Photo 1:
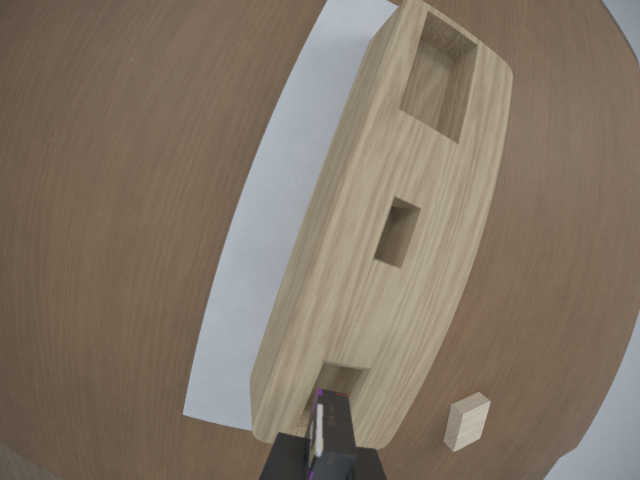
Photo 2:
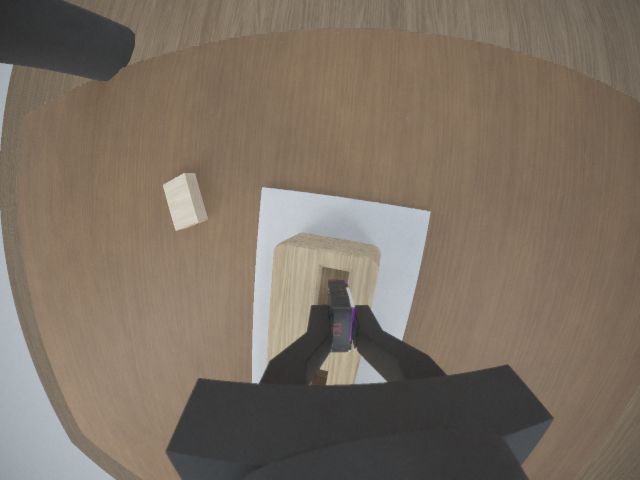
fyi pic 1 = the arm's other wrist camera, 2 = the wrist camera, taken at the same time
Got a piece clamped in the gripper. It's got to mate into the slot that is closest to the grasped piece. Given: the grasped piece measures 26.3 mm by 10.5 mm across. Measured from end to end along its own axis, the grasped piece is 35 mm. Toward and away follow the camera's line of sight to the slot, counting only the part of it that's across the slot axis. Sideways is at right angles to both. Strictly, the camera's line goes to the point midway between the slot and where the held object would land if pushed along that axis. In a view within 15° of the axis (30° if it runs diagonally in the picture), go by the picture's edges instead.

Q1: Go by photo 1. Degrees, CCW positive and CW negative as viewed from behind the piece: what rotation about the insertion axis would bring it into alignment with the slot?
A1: -6°
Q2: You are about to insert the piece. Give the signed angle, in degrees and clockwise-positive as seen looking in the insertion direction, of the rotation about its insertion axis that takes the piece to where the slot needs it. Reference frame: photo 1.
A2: +6°
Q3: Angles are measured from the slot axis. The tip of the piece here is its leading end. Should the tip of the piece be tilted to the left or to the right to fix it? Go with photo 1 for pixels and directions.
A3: The tip should be tilted to the left.
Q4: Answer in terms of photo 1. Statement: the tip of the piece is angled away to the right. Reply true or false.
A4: true
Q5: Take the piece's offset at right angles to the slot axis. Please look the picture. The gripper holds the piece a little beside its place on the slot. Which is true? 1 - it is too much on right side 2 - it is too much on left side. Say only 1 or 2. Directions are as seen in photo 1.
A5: 2
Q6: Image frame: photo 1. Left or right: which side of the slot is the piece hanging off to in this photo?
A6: left
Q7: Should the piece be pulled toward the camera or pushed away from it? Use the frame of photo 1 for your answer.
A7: pushed
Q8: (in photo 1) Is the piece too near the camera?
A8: Yes
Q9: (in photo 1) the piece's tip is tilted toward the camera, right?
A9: no
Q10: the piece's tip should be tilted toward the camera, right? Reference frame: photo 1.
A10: yes
